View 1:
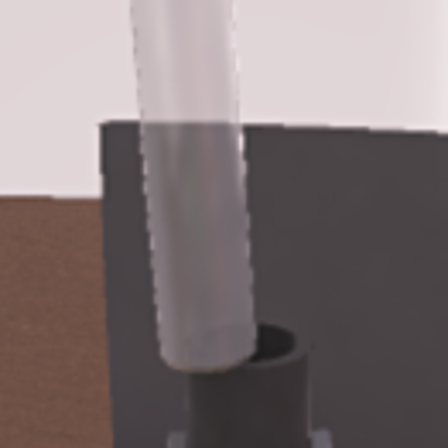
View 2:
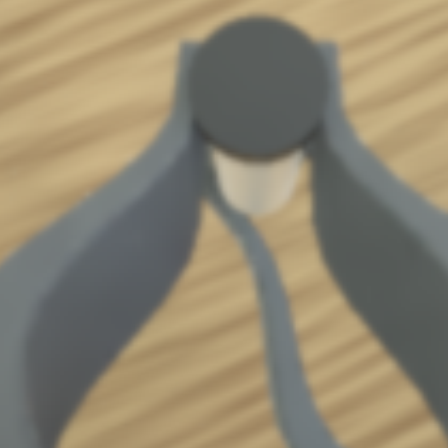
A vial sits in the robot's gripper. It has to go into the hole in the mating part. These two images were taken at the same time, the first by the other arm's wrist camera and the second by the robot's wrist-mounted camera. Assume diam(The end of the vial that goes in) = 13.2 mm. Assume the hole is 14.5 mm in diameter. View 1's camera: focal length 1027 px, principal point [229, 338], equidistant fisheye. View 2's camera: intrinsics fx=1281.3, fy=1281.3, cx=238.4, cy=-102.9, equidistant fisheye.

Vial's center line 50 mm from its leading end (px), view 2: [257, 135]
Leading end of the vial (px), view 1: [208, 356]
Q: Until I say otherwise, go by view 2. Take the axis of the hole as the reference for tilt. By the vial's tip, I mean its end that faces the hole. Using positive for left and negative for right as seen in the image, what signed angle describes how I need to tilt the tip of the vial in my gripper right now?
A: 3.9°
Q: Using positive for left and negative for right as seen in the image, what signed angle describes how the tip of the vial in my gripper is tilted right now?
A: -3.9°
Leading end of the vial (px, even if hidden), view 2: [257, 178]
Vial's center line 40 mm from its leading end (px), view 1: [186, 68]
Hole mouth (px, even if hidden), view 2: [260, 132]
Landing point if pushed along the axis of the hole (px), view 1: [208, 359]
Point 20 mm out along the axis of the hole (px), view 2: [269, 114]
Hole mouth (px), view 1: [248, 341]
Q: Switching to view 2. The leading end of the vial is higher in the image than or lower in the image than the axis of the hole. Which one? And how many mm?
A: Lower, 8.4 mm
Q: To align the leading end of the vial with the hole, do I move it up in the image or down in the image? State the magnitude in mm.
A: Up, 8.4 mm
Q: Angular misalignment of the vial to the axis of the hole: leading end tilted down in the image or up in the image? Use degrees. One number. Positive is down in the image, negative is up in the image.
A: +0.4
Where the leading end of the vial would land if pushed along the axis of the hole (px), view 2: [257, 179]
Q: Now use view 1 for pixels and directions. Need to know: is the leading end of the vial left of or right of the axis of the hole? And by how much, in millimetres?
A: Left, 5.7 mm
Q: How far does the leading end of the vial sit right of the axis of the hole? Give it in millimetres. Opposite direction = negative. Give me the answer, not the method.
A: -5.7
